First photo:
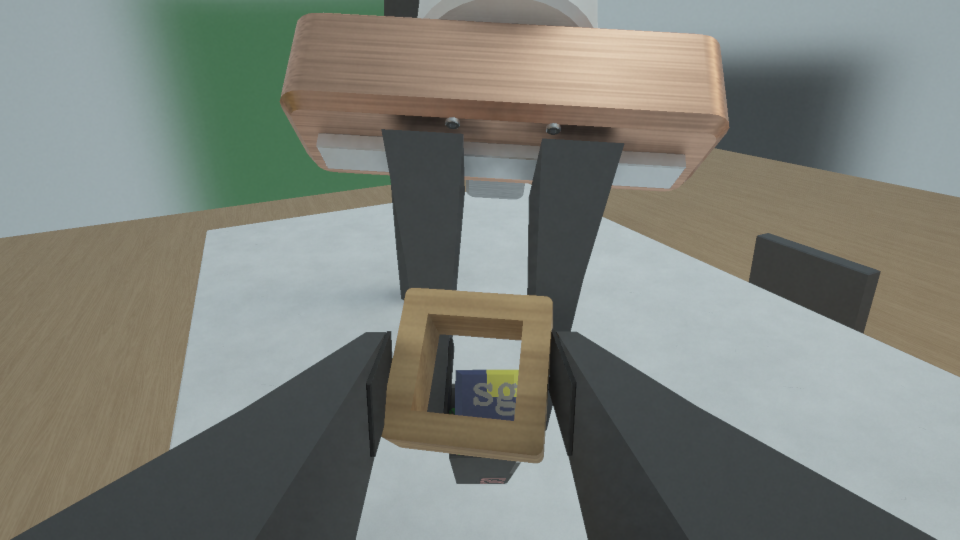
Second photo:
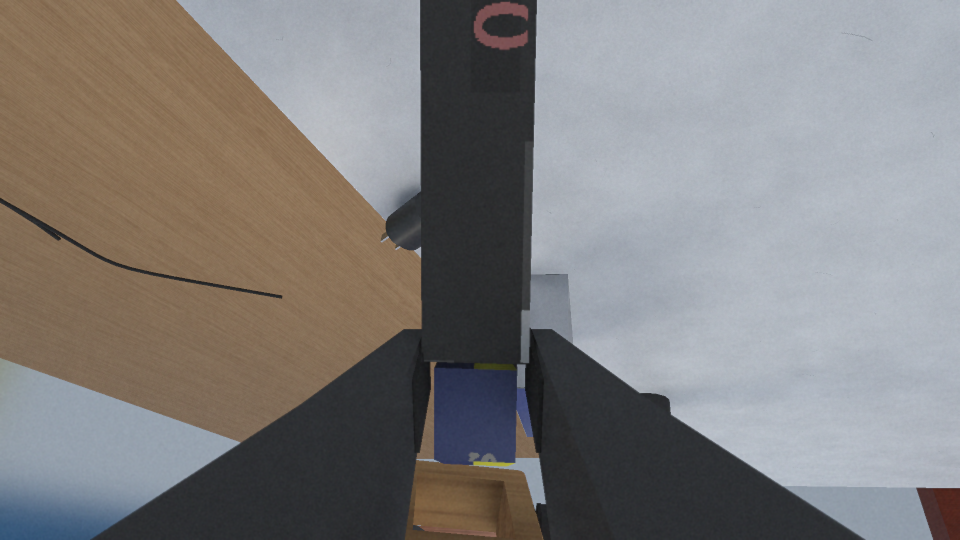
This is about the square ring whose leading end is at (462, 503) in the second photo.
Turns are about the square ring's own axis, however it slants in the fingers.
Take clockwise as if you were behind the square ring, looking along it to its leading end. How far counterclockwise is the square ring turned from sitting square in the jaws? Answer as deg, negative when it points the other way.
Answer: -8
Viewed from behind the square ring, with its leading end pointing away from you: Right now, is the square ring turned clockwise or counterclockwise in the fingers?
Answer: clockwise
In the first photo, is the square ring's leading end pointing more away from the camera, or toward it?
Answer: away
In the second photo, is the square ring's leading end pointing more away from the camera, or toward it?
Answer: toward
